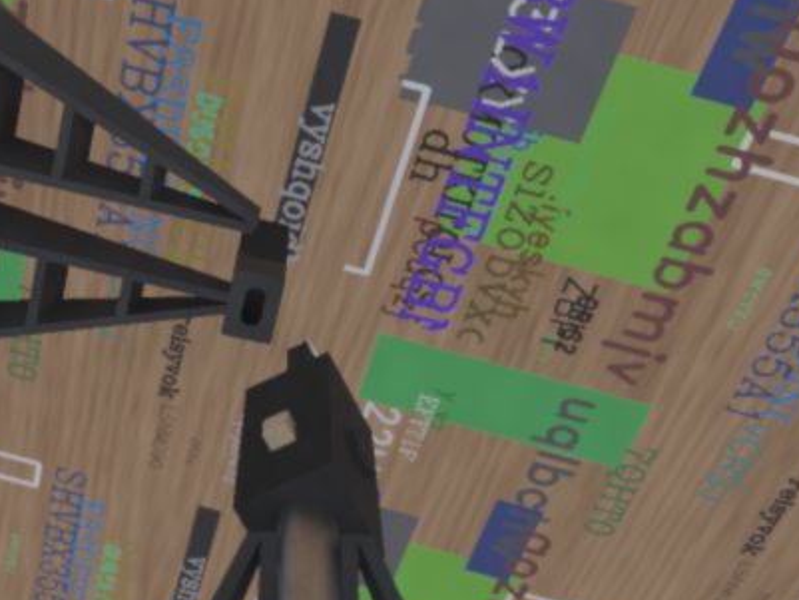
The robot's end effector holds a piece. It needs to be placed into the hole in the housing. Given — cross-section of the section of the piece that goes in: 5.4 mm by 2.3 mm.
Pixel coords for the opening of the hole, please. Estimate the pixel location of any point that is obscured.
(253,307)

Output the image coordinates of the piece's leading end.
(309,353)

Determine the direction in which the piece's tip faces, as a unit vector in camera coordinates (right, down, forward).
[0.00, -0.24, 0.97]

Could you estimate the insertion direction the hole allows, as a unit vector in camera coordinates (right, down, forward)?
[0.01, -0.24, 0.97]

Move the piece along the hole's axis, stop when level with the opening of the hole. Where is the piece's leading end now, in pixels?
(310,340)

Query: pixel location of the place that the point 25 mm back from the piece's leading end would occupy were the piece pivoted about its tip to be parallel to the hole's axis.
(307,445)

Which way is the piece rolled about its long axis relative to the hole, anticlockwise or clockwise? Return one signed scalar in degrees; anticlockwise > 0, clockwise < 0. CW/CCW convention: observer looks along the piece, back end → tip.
39.3

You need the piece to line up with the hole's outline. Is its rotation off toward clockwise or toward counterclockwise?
It's off toward counterclockwise.

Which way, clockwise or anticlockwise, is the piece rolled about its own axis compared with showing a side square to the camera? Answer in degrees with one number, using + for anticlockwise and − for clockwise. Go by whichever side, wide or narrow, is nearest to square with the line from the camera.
26.9

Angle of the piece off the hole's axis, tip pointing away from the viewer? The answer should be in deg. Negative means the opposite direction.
0.3

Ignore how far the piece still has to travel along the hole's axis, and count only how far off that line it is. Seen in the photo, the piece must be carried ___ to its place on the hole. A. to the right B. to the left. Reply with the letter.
B

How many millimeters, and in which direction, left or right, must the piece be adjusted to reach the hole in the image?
9.1 mm, left

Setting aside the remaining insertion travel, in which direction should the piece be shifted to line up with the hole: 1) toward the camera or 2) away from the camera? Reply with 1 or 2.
1

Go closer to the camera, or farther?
Closer.
